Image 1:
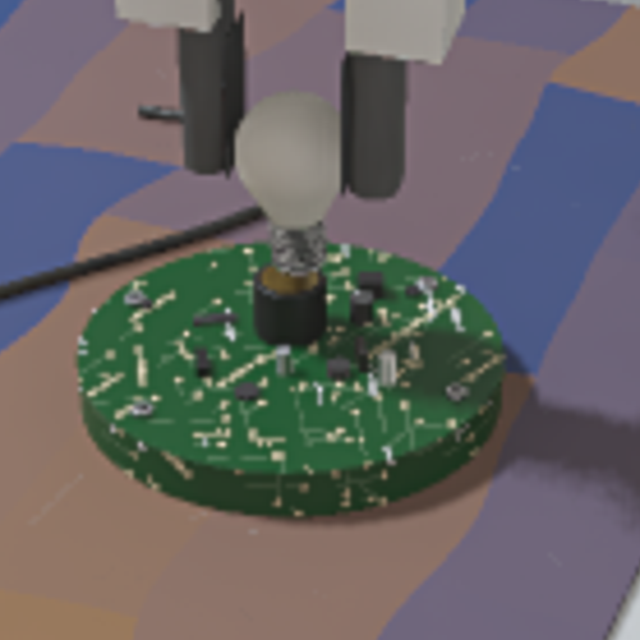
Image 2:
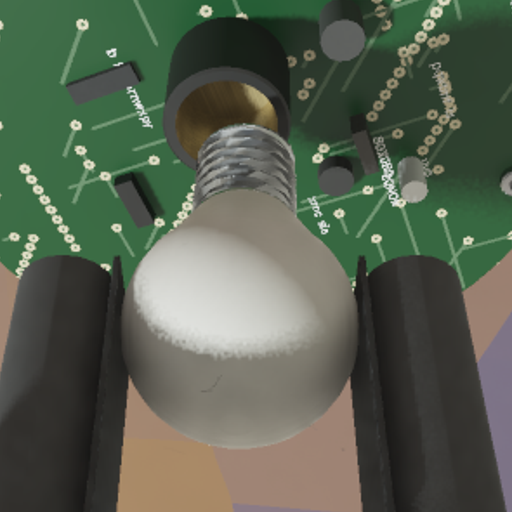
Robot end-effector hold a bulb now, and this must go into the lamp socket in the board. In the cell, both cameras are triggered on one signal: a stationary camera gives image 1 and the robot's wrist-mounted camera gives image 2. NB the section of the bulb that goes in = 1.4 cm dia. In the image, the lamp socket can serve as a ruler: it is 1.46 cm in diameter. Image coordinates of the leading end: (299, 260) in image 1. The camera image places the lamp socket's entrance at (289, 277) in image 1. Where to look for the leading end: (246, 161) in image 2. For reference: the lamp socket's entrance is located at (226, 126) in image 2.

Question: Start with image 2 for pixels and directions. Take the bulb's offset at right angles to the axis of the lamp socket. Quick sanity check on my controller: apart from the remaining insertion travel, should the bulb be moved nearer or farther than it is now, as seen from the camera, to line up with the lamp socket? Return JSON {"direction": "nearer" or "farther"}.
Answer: {"direction": "nearer"}

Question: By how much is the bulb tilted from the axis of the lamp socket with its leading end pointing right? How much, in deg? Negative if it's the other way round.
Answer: 0

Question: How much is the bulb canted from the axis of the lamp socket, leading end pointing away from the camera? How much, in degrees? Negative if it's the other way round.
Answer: -5

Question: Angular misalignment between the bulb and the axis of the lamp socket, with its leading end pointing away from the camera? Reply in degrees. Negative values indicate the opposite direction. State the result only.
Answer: -5

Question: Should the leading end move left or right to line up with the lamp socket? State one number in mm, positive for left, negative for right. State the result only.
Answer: 2.9

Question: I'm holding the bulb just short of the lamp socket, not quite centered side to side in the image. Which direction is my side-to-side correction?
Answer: Leftward.
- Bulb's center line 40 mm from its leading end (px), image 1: (292, 118)
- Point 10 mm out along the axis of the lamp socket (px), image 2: (224, 167)
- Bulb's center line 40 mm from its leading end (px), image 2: (237, 390)
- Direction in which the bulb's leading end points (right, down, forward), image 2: [0.03, -0.77, 0.64]
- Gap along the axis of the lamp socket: 6.2 mm
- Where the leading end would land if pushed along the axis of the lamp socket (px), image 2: (246, 136)
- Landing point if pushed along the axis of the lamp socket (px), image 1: (299, 282)
